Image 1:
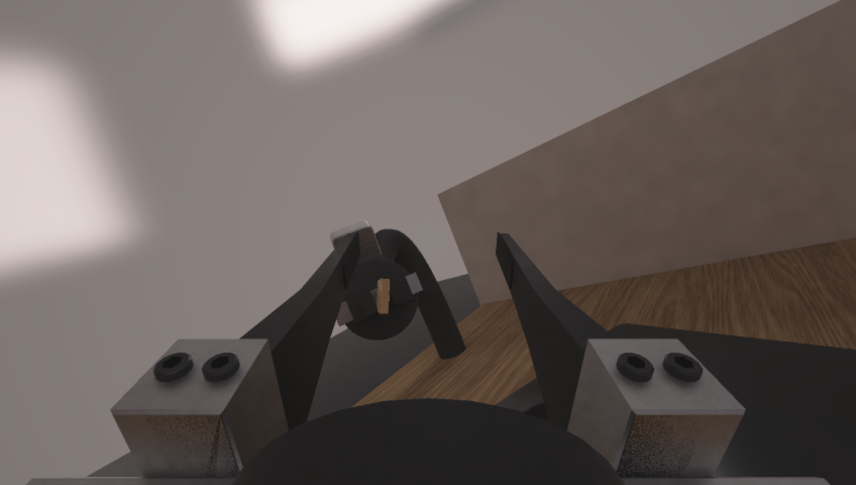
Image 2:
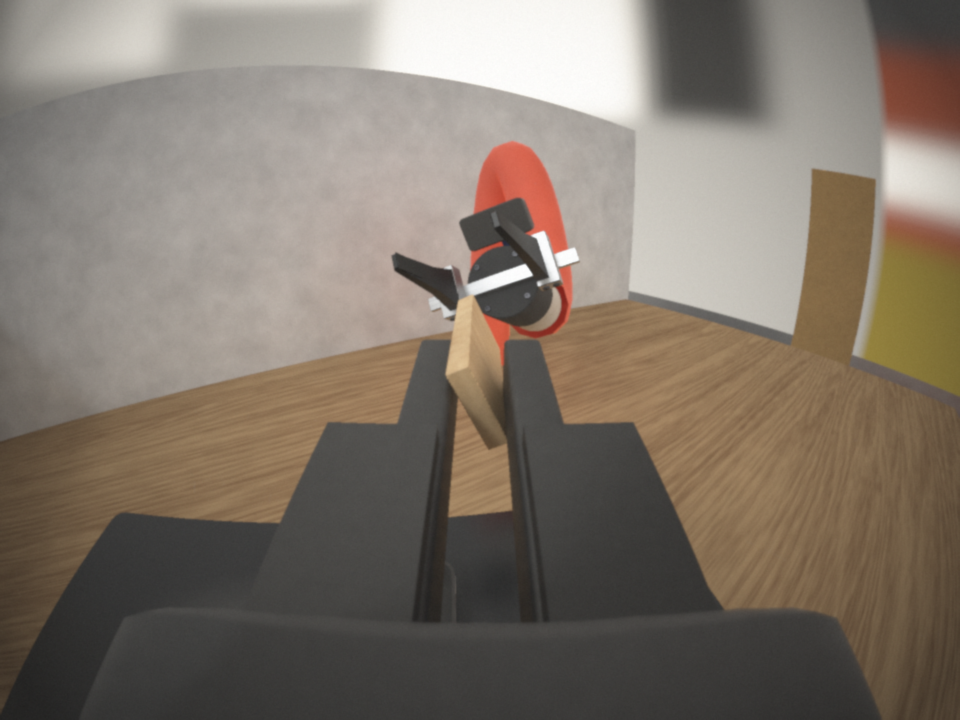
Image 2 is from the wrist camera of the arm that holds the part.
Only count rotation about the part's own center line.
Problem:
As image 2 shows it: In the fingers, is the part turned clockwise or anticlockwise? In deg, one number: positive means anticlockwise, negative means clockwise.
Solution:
25
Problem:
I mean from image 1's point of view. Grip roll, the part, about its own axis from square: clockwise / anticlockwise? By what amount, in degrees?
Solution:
Clockwise, 25°
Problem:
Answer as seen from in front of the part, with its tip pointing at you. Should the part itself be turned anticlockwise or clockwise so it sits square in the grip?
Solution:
Anticlockwise
